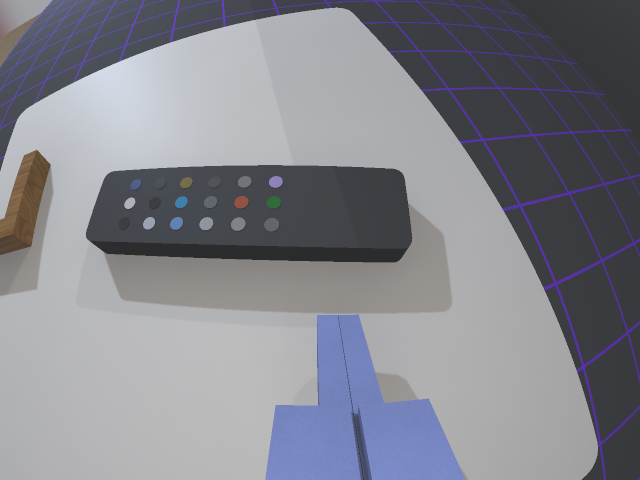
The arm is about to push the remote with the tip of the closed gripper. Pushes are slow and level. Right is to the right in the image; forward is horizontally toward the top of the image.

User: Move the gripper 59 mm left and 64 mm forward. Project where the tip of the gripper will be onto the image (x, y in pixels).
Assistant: (219, 206)

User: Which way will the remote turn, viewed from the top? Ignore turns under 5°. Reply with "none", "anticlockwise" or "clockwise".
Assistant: none
